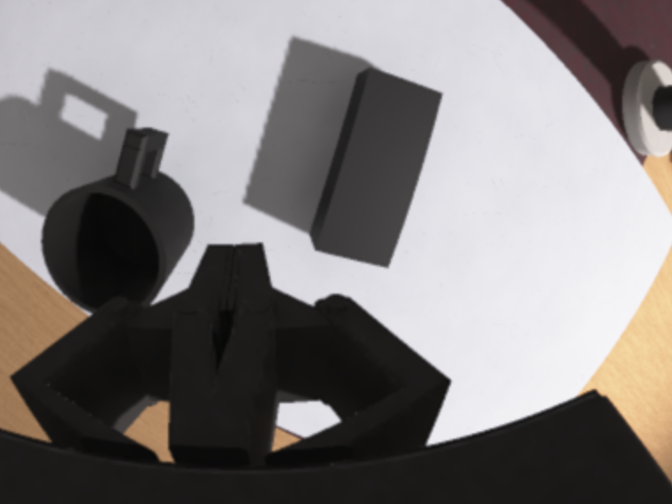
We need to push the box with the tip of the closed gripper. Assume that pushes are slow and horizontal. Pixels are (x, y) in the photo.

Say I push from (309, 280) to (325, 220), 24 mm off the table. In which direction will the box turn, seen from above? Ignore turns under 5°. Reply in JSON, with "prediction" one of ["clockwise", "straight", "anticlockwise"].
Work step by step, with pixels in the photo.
In the photo, it goes mostly up.
The center of mass is at (374, 168).
The push's line passes left of the center of mass.
Pushing up, left of the center of mass, turns it clockwise.
Answer: {"prediction": "clockwise"}
